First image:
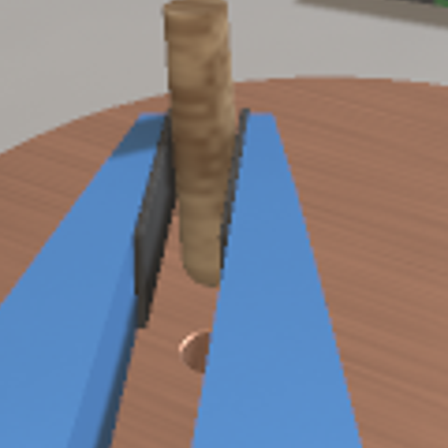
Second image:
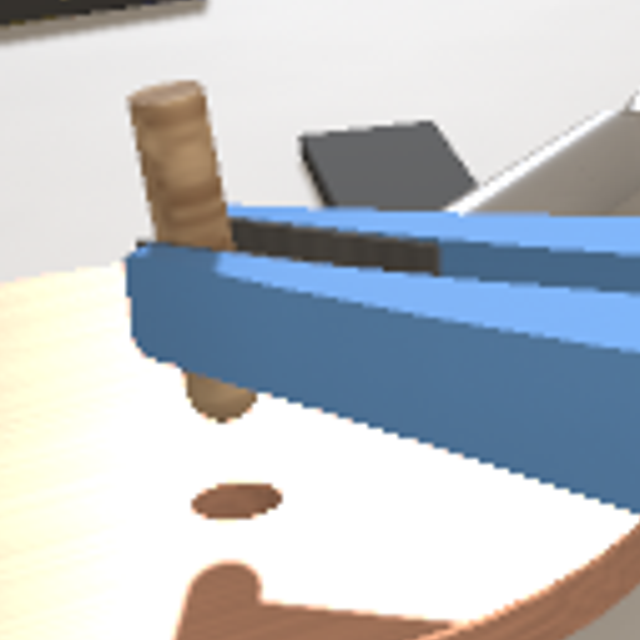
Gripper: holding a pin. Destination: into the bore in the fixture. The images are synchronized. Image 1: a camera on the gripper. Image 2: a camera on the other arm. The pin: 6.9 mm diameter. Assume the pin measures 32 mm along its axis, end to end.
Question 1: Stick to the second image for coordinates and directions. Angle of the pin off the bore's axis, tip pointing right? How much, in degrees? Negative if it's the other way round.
+5
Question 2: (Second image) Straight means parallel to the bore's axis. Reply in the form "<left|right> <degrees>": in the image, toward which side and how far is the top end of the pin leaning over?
left 5
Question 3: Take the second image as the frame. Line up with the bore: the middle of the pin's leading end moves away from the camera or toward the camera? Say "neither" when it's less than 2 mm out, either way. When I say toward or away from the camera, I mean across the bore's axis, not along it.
neither
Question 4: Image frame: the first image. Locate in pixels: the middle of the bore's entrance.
[218, 350]
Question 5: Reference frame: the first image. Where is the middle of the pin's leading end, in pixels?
[214, 282]
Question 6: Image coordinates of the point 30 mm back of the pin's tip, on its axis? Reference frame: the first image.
[196, 24]
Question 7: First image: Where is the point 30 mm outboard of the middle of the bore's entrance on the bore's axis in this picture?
[212, 105]
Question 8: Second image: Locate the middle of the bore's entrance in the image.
[236, 500]
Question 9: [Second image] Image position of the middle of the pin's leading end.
[229, 418]
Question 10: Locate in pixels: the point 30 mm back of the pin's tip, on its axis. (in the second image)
[169, 115]
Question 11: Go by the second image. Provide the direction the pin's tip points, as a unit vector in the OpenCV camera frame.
[0.16, 0.92, 0.36]
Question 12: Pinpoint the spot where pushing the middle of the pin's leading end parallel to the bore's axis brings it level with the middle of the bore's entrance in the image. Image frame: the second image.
[237, 501]
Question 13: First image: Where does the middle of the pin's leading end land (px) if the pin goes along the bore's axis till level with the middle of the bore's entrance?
[216, 351]
